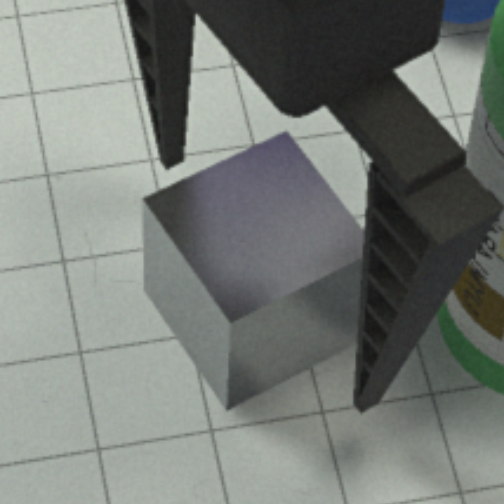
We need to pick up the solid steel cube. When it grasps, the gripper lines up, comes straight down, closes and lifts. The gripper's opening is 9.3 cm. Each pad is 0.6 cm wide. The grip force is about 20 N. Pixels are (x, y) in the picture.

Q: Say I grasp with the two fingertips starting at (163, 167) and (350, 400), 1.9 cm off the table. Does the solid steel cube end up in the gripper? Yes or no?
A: Yes
